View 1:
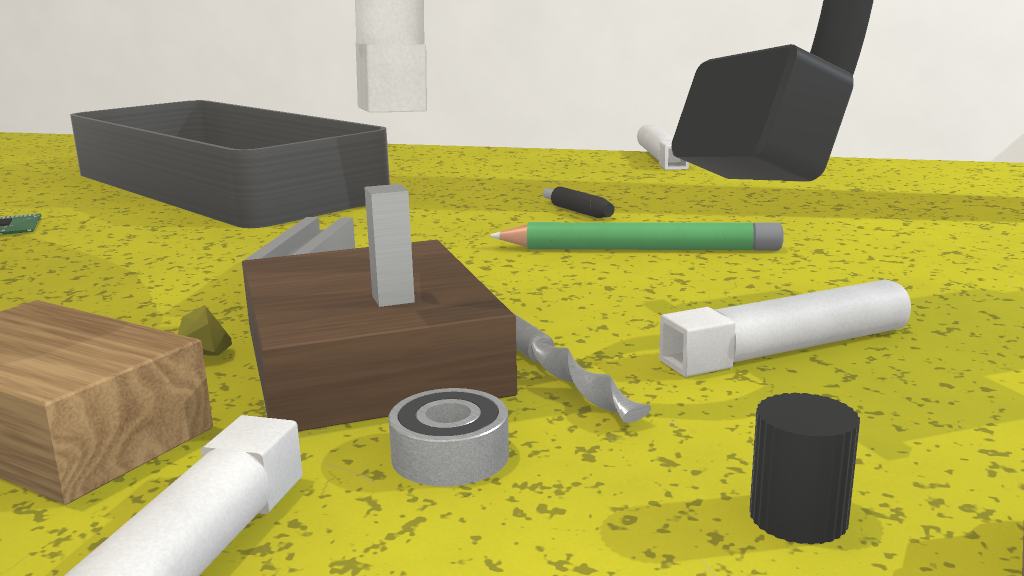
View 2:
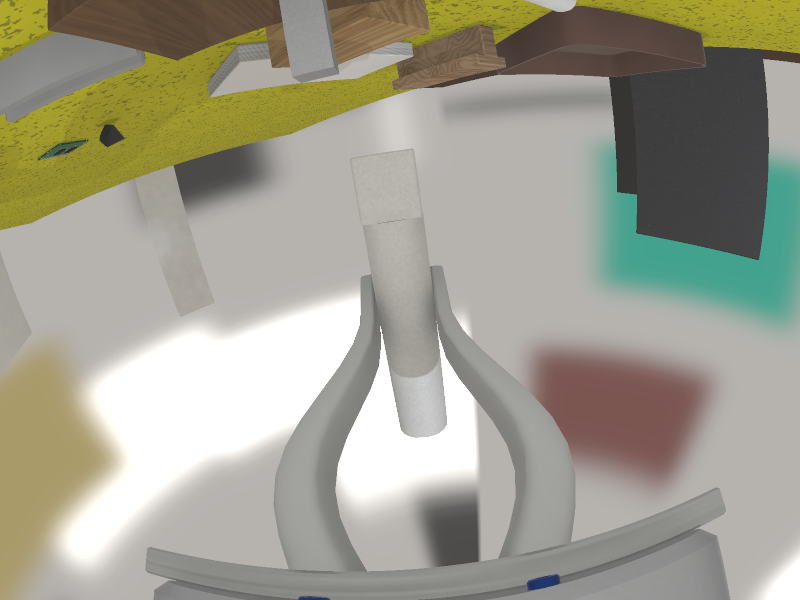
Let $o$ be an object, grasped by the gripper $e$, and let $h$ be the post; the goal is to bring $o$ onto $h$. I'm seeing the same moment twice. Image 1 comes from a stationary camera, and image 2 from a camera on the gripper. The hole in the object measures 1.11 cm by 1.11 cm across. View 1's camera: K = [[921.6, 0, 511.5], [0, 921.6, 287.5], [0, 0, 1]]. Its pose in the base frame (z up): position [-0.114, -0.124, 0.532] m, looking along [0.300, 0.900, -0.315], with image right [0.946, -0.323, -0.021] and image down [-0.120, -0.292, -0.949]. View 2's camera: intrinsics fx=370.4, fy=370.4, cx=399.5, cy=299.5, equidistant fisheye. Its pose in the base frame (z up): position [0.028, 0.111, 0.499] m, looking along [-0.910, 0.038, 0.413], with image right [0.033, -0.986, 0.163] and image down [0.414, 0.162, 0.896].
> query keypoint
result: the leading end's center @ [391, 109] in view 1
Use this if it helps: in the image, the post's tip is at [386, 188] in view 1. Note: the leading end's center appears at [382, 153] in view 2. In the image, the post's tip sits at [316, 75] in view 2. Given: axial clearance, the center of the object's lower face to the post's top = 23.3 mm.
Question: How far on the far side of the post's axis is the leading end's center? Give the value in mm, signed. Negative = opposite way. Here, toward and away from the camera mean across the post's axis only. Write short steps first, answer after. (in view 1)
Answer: View 1: leading end at [391, 109], post at [386, 188]
View 2: leading end at [382, 153], post at [316, 75]
Let g be the gap along the axis, d the offset away from view 1's camera, and s the offset to the right in view 1
s ≈ 2.9 mm
In view 1 it looks 20.2 mm out along the axis: 0.98 g + 0.21 d = 20.2
In view 2 it looks 12.4 mm across the axis (right is positive): -1.0 d + 0.04 s = 12.4
Solving: g = 23.2 mm, d = -12.3 mm
So: -12.3
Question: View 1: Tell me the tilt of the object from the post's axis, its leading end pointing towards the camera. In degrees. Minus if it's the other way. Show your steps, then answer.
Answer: If it were straight, the object would be seen about 83° from end-on
It's seen about 84° from end-on
Its tail end leans 84 - 83 = 1° away from the camera, so its leading end points towards the camera
So: 1
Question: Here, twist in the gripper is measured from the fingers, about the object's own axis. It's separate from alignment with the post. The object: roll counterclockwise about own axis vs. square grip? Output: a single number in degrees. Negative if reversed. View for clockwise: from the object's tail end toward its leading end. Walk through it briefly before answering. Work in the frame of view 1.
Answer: Across its leading end, its midline runs from [362, 109] to [420, 108]
Square in the fingers, that would run from [362, 109] to [420, 108]
So it's rolled about 0°
So: 0
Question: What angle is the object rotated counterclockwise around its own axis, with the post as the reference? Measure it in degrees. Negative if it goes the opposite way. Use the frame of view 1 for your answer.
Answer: 1
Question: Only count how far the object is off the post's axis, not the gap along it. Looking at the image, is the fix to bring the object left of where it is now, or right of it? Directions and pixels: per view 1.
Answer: The fix is to bring it left.
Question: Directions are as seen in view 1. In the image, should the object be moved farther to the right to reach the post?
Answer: No
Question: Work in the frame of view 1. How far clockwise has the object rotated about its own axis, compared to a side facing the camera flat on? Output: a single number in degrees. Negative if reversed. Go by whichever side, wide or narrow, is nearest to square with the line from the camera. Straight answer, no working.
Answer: -13
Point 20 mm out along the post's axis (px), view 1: [381, 116]
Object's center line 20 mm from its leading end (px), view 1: [389, 28]
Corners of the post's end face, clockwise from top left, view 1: [364, 186], [400, 183], [408, 190], [371, 194]
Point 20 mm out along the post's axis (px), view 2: [331, 150]
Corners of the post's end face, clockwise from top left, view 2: [292, 76], [334, 66], [339, 74], [301, 83]
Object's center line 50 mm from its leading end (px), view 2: [410, 332]
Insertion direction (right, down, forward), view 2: [-0.16, -0.90, -0.41]
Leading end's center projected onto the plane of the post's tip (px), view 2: [366, 64]
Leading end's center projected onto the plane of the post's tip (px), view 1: [397, 197]
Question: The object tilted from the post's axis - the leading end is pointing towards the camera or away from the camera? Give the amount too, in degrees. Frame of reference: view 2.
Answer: Away, 2 degrees
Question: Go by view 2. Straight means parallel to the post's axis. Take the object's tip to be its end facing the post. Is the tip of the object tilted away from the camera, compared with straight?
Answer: Yes
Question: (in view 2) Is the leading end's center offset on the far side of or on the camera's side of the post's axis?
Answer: Camera's side
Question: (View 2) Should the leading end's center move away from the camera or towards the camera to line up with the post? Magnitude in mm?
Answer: Away, 1.5 mm
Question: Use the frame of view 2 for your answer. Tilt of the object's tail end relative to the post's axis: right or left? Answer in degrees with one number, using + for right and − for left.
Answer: -1
